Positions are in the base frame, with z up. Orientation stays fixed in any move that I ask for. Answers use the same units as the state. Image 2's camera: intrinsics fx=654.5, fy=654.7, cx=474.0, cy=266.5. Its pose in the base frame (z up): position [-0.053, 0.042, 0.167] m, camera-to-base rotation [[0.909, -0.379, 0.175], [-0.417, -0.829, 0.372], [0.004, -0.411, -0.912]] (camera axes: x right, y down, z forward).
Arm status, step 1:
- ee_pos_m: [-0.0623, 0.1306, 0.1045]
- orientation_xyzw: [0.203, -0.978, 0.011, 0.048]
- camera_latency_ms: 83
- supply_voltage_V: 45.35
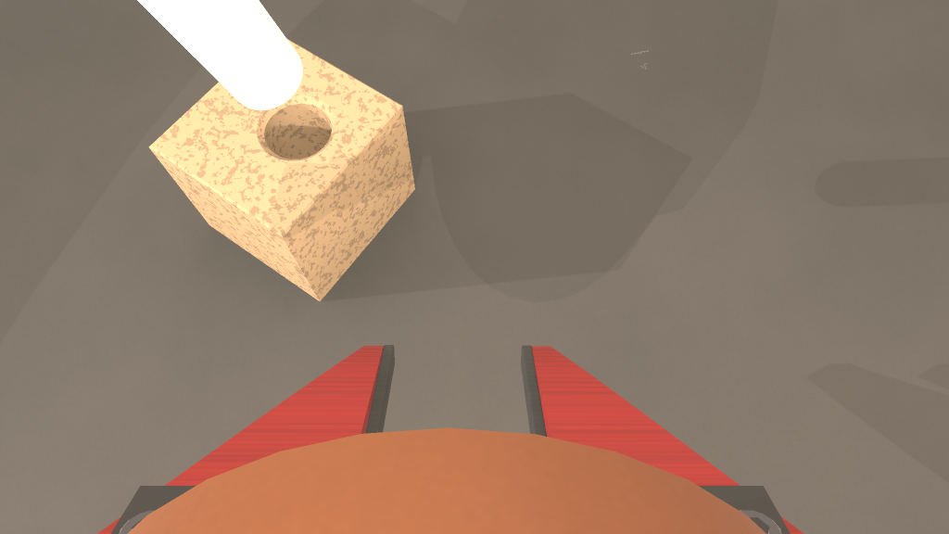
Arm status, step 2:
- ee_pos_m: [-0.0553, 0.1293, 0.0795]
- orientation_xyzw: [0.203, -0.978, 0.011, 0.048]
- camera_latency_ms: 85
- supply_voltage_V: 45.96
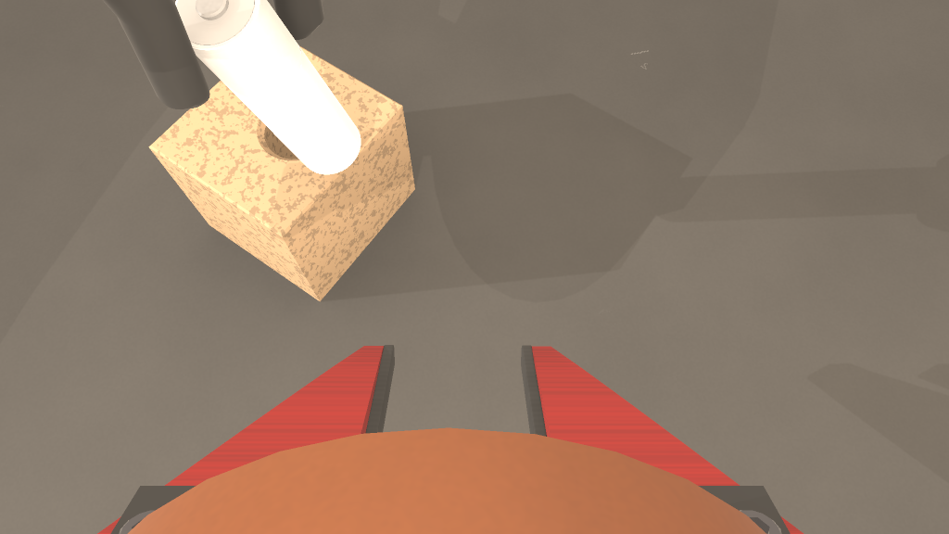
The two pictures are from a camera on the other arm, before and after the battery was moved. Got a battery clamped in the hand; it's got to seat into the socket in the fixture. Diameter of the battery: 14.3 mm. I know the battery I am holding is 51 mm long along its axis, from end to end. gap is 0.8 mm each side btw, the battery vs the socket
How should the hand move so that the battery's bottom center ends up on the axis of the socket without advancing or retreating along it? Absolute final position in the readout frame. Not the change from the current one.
[-0.0607, 0.1408, 0.0795]

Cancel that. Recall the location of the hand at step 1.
[-0.0623, 0.1306, 0.1045]

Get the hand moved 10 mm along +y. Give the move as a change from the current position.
[0.0000, 0.0100, 0.0000]
